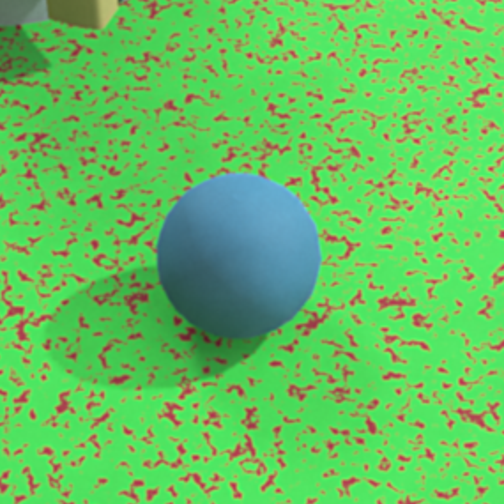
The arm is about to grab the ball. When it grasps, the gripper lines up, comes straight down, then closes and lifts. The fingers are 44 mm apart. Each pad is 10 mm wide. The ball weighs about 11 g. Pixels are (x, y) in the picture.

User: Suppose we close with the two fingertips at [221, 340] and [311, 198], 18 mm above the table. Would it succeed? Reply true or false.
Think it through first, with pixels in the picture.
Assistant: Way in: clear.
The fingers overlap it by 15 mm from their tips.
Width at the pads: 31 mm
Once gripped, the pads press on it about 15° from head-on.
Weight: about 11 g
Center of mass: [238, 256], 7 mm horizontally from the middle of where it's gripped
The pads can hold that.
Answer: true
